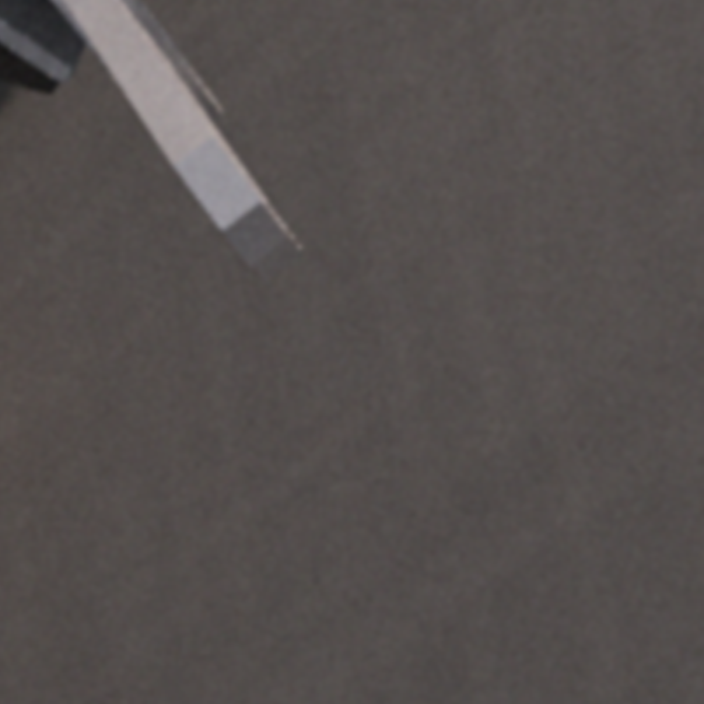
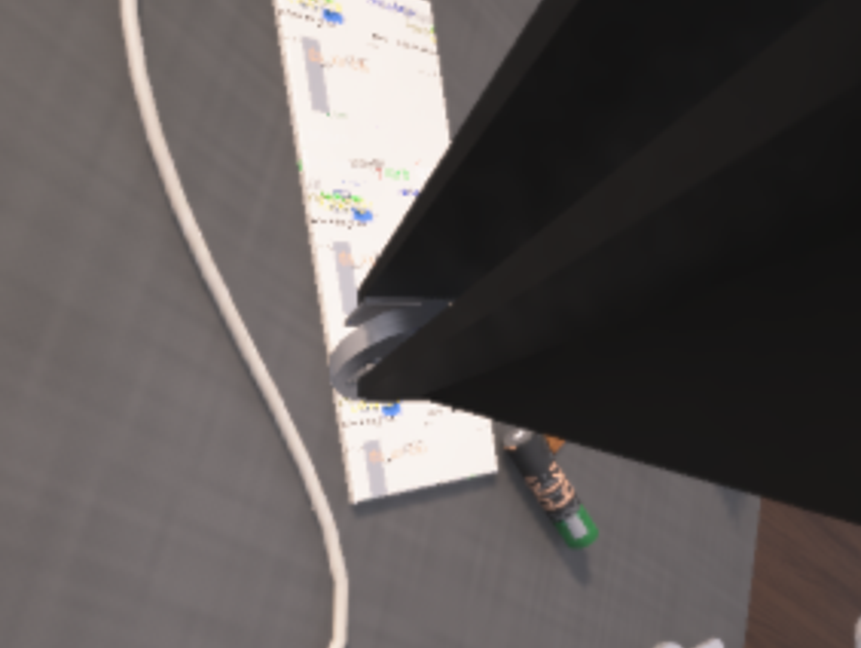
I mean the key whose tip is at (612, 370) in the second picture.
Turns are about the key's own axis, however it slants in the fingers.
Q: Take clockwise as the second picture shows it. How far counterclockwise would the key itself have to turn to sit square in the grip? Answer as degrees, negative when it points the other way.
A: -19
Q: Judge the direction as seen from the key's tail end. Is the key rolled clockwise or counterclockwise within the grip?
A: counterclockwise
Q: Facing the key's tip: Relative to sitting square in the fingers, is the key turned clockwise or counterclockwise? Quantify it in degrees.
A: clockwise, 19 deg
